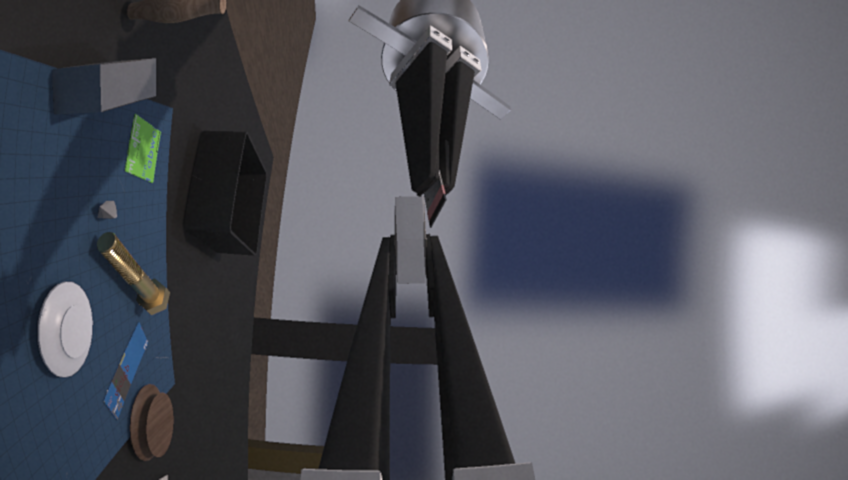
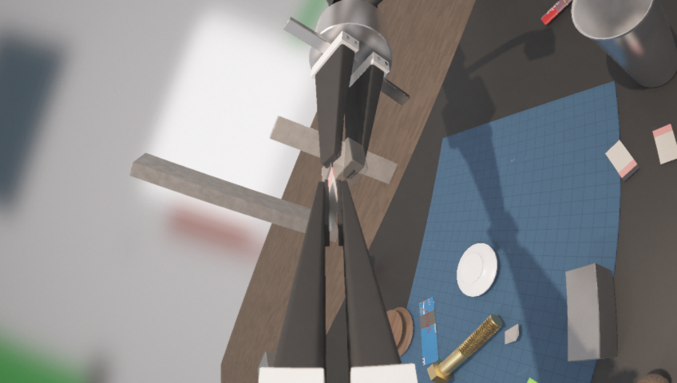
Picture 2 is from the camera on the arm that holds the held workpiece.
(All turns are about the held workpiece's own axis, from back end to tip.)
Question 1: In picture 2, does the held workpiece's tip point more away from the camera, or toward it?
away

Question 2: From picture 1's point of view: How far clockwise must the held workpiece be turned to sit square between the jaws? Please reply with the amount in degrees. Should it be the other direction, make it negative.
15.1
